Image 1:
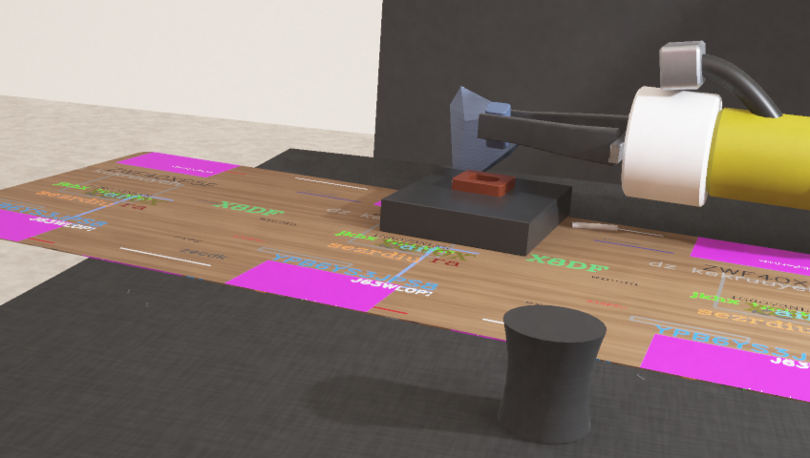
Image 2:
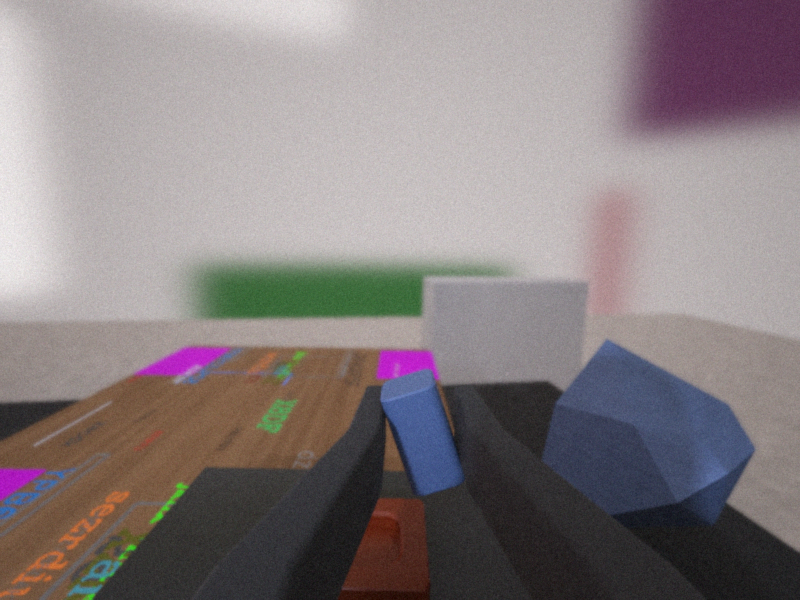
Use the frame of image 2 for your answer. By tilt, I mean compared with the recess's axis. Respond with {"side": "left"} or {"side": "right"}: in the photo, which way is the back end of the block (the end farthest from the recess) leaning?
{"side": "left"}
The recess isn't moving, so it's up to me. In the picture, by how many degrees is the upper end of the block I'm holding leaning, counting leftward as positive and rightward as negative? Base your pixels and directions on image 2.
19.0°
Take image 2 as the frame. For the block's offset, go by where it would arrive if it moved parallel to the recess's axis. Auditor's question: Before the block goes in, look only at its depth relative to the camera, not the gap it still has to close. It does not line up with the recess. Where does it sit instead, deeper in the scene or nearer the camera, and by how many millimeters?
Nearer the camera, 1.5 mm
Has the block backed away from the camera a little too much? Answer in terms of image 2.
No
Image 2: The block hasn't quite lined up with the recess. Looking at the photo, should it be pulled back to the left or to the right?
It should be pulled back to the left.
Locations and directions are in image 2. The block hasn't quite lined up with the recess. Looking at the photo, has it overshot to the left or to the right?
It has overshot to the right.
